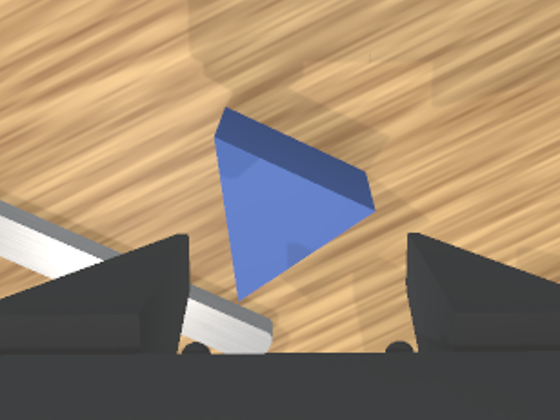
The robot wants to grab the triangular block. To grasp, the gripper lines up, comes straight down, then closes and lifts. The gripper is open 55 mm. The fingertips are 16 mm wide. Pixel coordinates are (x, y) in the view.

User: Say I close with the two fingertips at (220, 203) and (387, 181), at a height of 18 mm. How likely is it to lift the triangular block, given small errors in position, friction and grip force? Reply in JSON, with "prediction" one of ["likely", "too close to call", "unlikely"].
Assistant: {"prediction": "likely"}
